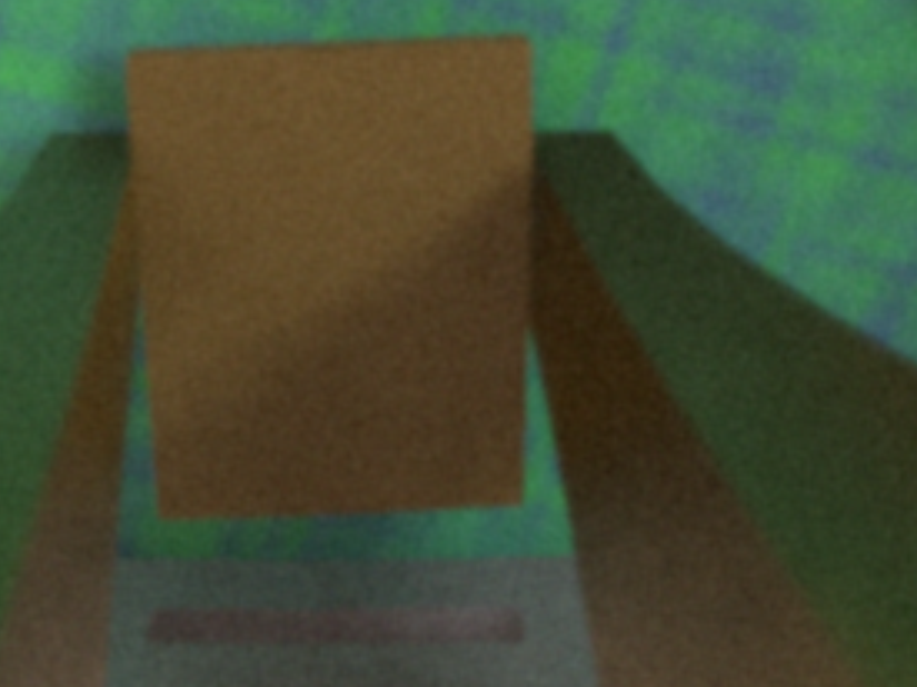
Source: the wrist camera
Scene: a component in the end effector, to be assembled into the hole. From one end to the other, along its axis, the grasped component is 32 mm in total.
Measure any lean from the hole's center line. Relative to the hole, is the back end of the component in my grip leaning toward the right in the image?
No

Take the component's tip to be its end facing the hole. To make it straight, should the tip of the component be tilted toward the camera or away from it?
The tip should be tilted 3° away from the camera.

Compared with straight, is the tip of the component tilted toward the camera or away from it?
The tip is tilted 3° toward the camera.
